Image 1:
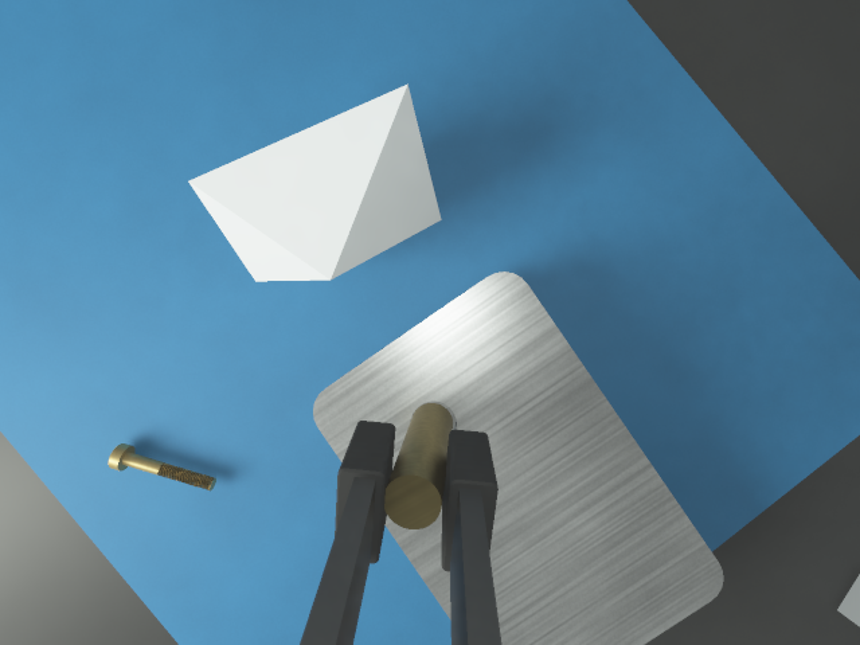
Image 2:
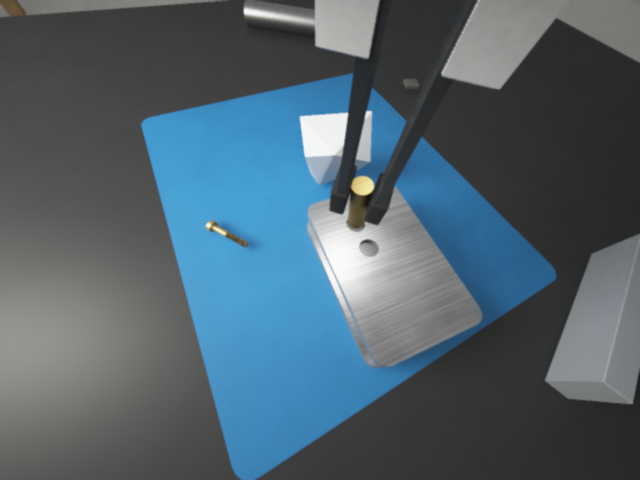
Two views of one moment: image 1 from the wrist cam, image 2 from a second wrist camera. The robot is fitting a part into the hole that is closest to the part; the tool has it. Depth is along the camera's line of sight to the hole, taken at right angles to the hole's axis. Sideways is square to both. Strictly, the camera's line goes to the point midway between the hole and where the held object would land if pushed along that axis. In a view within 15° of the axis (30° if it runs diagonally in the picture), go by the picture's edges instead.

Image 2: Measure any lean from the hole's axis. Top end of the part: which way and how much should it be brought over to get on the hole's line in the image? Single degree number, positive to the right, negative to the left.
4°
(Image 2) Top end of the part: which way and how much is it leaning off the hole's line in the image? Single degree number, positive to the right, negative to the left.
-4°
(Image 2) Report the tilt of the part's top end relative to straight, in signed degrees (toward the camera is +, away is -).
+9°
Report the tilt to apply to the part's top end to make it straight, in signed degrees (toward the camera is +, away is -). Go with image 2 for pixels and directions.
-9°
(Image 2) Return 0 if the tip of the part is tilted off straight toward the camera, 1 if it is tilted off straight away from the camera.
1
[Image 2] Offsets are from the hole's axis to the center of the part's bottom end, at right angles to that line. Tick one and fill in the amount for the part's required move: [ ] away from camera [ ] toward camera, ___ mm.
Toward camera, 1.0 mm
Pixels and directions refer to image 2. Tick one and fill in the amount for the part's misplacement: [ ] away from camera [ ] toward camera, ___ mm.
Away from camera, 1.0 mm
